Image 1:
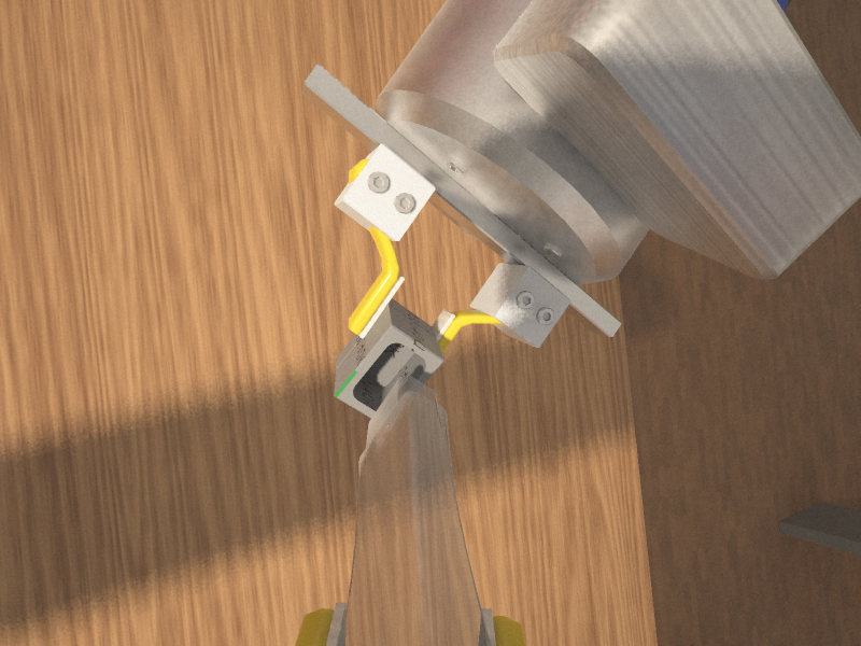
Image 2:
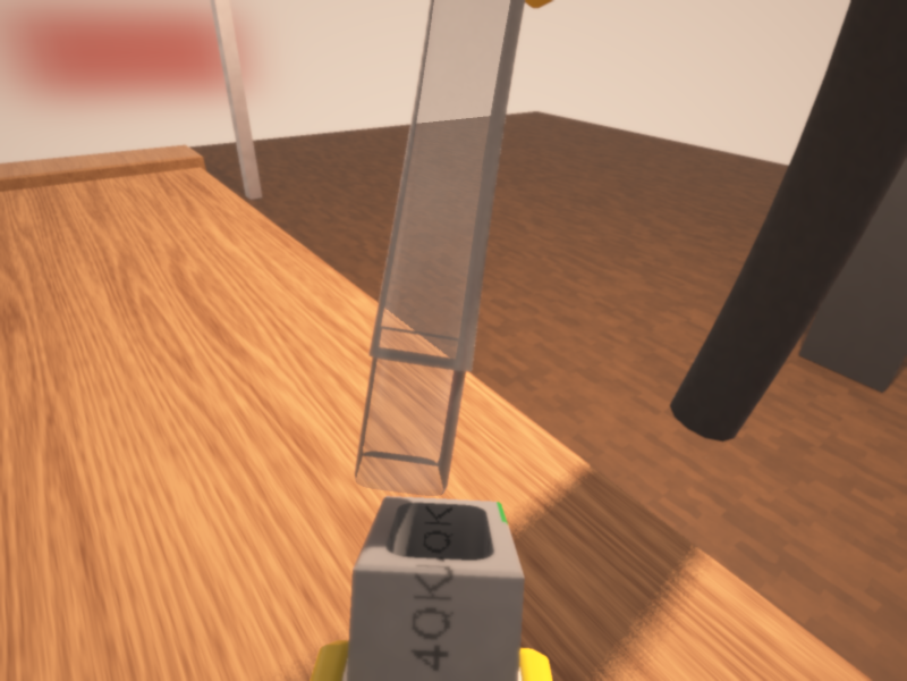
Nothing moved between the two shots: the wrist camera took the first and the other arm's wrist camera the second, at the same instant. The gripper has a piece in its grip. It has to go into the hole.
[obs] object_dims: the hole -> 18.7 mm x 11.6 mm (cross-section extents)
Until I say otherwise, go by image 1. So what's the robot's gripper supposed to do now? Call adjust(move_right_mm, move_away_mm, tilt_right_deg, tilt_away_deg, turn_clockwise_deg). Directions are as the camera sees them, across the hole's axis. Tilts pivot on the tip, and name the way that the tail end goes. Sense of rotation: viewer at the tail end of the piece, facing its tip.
adjust(-2.0, -5.6, 3, 5, 5)
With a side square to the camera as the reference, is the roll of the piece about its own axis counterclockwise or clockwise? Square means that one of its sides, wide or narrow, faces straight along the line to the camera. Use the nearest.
clockwise
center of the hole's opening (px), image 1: [389, 379]
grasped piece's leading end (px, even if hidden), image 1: [402, 409]
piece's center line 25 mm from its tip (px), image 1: [403, 465]
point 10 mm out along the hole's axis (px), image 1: [391, 399]
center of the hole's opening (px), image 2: [441, 527]
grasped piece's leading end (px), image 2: [400, 471]
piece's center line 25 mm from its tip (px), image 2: [432, 269]
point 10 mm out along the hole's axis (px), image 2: [445, 443]
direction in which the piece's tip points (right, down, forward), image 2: [-0.16, 0.99, 0.04]
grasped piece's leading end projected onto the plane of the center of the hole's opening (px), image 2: [397, 517]
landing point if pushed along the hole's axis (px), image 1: [400, 397]
